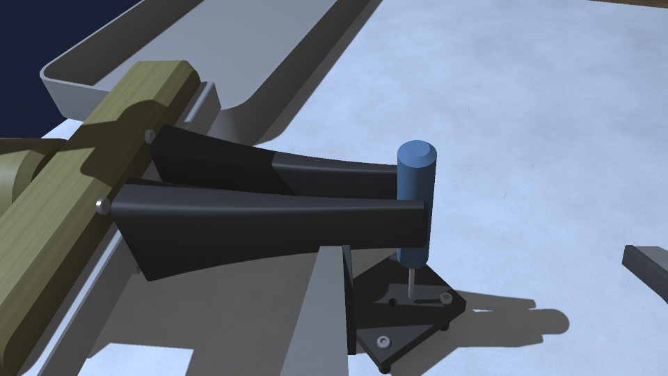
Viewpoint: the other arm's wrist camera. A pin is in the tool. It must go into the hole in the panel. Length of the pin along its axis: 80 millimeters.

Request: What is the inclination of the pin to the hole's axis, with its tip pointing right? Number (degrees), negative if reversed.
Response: 0

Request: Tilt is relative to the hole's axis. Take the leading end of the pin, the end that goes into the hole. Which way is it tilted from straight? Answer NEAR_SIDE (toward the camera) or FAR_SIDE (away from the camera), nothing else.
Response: FAR_SIDE

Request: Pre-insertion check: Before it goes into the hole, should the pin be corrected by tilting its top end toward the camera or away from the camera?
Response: Its top end should be tilted 4° away from the camera.

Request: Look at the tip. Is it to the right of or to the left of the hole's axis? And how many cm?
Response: Right, 0.68 cm

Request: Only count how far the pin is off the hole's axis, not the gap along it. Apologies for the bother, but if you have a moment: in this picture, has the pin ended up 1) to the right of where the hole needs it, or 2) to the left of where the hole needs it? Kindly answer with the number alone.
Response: 1
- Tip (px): x=410, y=299
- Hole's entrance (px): x=393, y=302
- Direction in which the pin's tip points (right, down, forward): [0.09, 0.67, 0.74]
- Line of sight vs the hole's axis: 33 degrees
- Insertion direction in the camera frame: [0.09, 0.72, 0.69]
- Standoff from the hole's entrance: 0.18 cm
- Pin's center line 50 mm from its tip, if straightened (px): x=412, y=210
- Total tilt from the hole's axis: 4 degrees
